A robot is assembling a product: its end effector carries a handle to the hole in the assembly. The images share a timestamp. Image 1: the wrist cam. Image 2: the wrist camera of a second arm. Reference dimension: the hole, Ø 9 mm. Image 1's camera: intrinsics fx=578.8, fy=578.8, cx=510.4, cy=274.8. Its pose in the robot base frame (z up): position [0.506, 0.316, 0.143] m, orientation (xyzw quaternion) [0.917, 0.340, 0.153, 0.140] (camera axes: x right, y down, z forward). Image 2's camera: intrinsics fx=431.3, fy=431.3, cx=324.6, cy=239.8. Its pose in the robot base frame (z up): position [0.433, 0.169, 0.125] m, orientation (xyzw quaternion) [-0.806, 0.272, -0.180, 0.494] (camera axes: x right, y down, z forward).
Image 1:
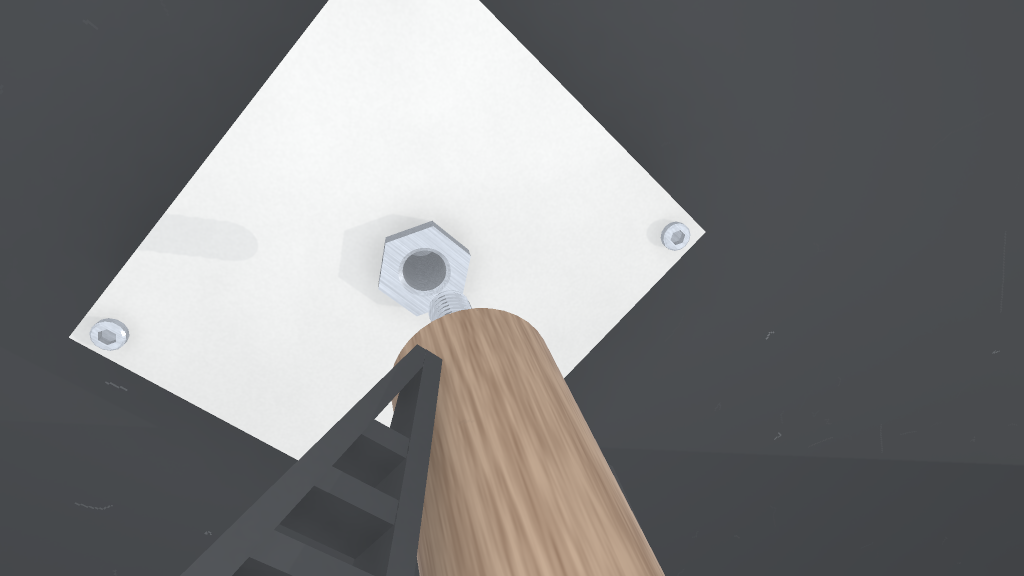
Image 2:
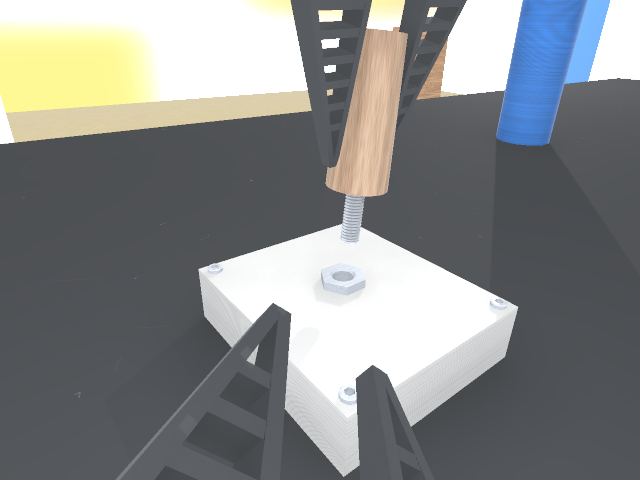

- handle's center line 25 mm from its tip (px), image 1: (475, 387)
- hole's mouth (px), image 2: (342, 274)
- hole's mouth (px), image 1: (424, 272)
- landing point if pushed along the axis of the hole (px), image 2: (347, 270)
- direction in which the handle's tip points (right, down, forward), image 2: [-0.10, 0.91, 0.40]
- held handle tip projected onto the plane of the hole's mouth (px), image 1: (442, 279)
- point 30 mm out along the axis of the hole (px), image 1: (434, 339)
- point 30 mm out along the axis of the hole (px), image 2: (345, 209)
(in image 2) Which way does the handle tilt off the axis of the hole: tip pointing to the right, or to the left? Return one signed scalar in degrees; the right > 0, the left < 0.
-4
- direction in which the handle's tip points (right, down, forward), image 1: [-0.25, -0.42, 0.87]
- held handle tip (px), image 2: (349, 240)
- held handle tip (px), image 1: (449, 308)
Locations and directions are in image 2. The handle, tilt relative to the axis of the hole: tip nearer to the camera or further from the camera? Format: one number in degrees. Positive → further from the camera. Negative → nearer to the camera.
-3
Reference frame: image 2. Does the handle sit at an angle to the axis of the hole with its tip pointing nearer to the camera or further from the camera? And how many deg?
3° nearer
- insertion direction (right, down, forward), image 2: [-0.02, 0.89, 0.45]
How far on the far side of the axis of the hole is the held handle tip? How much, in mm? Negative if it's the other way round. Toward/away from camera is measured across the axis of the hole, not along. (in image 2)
3.5
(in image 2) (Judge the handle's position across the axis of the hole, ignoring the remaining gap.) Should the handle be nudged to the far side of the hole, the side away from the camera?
No
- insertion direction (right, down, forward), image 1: [-0.19, -0.36, 0.91]
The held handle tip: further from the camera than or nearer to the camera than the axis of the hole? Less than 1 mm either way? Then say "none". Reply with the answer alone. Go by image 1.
further
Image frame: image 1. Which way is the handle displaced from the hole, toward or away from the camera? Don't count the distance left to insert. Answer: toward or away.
away
